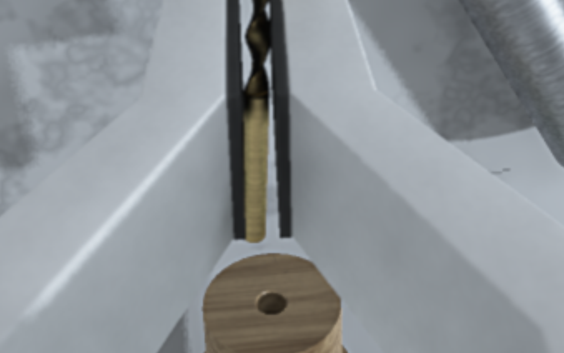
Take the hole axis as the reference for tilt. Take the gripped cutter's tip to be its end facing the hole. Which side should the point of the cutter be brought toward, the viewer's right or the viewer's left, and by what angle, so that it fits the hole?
The viewer's right, 3°
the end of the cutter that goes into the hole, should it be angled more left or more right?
right
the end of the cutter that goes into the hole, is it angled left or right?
left
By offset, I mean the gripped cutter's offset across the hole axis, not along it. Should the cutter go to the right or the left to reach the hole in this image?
The right
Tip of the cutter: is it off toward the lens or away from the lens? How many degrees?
Away from the lens, 4°
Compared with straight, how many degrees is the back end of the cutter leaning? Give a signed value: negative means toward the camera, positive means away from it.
-4°
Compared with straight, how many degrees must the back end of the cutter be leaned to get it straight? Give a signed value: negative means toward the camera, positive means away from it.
+4°
